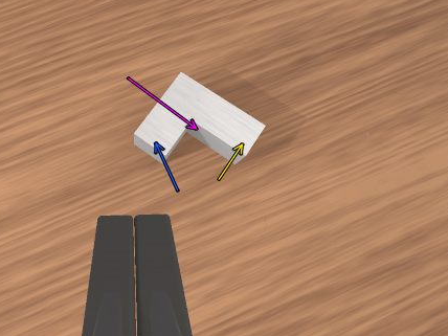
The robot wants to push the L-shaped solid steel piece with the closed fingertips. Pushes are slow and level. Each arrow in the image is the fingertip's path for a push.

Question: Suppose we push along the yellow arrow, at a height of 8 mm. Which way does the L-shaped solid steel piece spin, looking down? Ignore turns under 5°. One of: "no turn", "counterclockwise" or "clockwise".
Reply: counterclockwise
